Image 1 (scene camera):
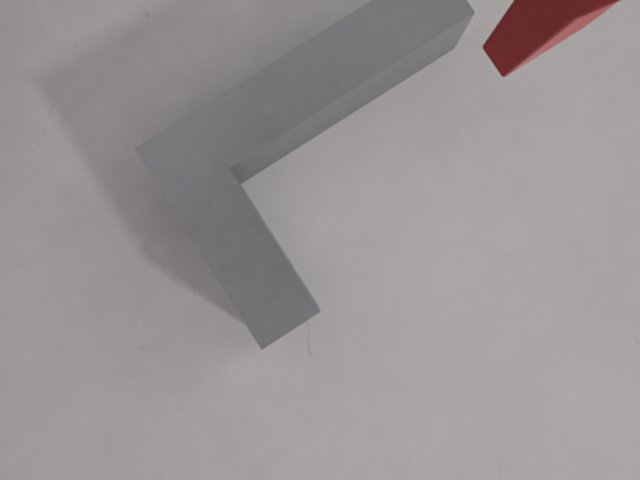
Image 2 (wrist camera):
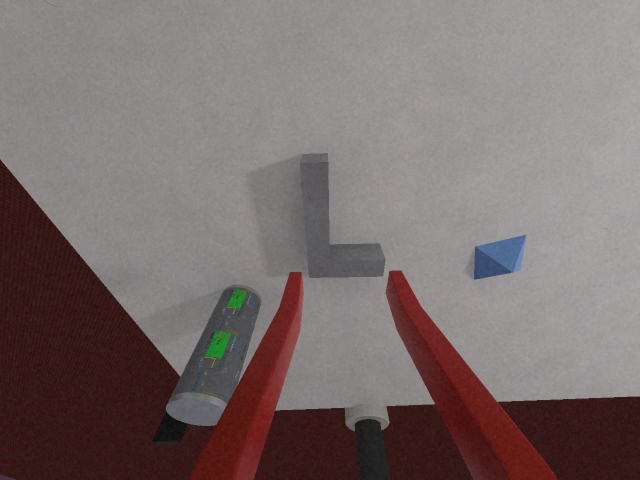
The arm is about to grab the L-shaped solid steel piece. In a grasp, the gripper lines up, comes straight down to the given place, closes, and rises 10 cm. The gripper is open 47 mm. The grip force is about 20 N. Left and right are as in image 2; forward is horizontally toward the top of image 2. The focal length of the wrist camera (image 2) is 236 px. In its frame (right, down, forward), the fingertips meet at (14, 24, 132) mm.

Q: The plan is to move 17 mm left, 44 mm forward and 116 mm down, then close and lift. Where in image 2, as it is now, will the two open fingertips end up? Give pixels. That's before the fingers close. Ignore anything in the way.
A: (291, 153) and (345, 152)

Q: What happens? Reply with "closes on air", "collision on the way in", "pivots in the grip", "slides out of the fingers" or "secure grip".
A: pivots in the grip
